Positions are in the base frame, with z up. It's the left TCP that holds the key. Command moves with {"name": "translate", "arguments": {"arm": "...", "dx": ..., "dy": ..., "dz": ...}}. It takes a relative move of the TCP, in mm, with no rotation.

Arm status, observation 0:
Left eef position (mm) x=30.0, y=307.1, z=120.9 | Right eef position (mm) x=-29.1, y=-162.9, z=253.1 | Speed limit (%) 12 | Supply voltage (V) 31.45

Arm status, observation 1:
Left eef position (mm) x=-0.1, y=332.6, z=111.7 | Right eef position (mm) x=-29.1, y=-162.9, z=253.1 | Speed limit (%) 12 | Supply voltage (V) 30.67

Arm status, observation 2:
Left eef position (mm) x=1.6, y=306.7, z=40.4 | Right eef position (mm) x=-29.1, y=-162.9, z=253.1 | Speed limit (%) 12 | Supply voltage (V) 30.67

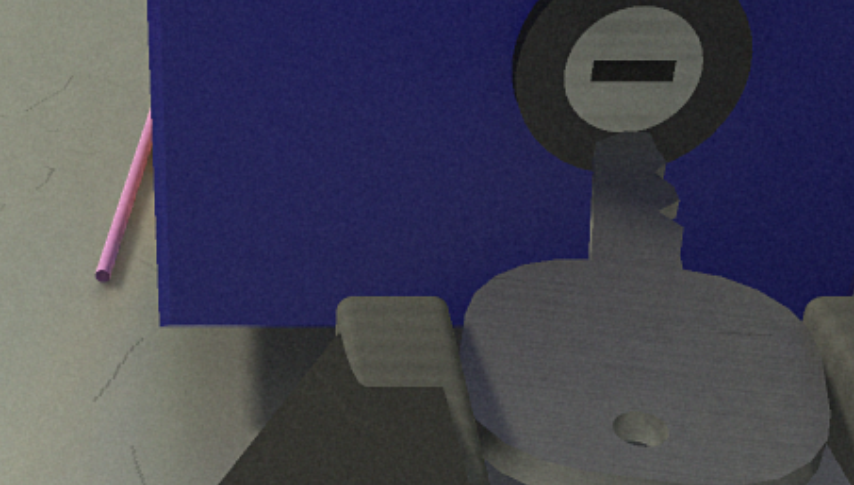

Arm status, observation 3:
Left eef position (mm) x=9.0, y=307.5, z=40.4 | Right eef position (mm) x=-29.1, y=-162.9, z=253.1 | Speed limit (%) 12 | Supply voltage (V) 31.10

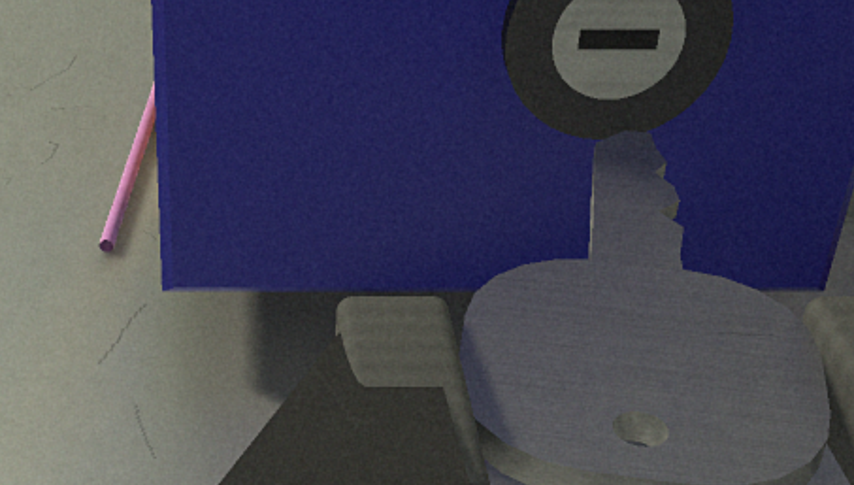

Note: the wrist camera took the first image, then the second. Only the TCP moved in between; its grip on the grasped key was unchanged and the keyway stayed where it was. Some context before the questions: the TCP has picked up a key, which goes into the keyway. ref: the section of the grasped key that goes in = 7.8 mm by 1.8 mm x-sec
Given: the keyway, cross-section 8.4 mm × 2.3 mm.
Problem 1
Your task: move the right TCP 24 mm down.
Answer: {"name": "translate", "arguments": {"arm": "right", "dx": 0.0, "dy": 0.0, "dz": -24.0}}
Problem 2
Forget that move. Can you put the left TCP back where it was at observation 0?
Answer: {"name": "translate", "arguments": {"arm": "left", "dx": 21.0, "dy": -0.4, "dz": 80.5}}
